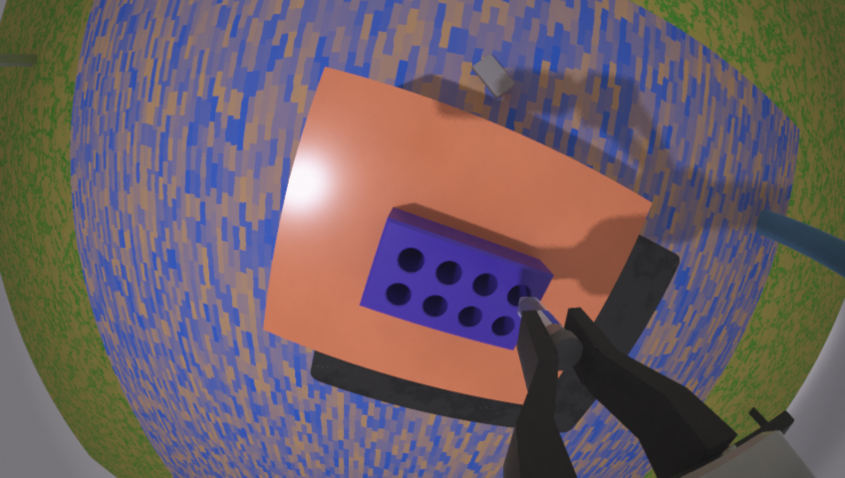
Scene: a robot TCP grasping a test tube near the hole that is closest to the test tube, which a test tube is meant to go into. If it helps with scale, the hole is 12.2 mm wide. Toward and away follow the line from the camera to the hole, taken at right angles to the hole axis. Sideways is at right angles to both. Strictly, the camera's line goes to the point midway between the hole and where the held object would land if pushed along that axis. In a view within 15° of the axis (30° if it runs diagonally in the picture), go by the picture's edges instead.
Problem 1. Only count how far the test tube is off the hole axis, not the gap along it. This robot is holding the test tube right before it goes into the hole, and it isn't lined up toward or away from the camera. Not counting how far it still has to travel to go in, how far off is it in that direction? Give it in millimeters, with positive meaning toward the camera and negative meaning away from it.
-1 mm

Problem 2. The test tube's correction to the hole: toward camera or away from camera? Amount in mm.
Toward camera, 1 mm.

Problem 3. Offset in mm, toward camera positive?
-1 mm

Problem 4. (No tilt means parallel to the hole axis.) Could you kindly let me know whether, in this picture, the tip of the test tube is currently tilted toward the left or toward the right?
The tip is tilted toward the left.

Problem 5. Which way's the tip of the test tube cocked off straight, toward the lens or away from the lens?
Away
